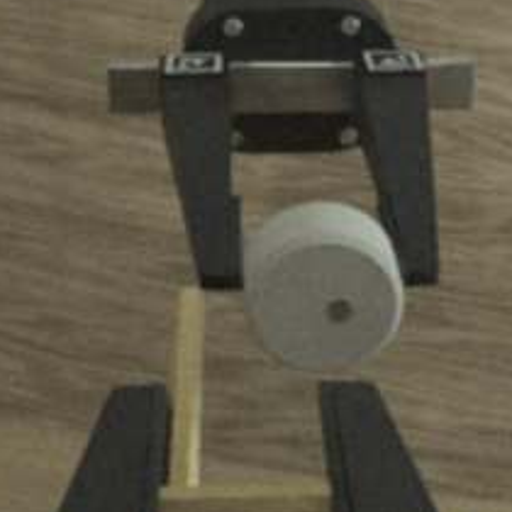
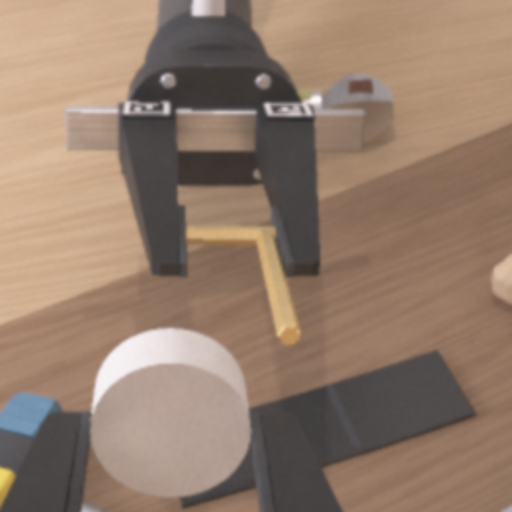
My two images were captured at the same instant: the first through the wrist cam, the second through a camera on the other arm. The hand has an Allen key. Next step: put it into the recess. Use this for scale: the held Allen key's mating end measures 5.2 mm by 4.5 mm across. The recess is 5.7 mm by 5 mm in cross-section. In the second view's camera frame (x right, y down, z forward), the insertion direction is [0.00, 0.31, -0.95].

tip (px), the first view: (190, 297)
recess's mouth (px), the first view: (339, 311)
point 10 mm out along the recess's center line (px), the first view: (343, 337)
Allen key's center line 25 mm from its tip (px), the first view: (186, 370)
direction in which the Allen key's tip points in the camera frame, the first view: [-0.01, -0.34, 0.94]
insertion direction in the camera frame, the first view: [-0.01, -0.33, 0.94]
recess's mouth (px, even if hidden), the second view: (157, 394)
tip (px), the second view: (289, 335)
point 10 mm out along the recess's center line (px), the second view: (157, 371)
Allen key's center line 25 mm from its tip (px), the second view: (278, 289)
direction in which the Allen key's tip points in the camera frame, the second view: [0.00, 0.29, -0.96]
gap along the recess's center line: 9.5 mm
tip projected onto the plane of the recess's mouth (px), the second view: (294, 356)
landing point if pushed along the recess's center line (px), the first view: (191, 273)
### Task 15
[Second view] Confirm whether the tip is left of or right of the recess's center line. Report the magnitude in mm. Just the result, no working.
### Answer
29.1 mm right
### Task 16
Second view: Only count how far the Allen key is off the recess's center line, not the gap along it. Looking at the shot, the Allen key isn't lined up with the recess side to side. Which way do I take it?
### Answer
Left
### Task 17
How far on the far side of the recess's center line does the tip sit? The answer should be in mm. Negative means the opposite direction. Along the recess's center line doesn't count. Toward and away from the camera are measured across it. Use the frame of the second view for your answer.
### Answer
-5.7
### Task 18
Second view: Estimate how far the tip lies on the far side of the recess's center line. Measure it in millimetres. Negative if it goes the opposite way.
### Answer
-5.7
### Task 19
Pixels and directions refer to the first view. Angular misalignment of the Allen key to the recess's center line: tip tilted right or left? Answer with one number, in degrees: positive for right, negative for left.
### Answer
0
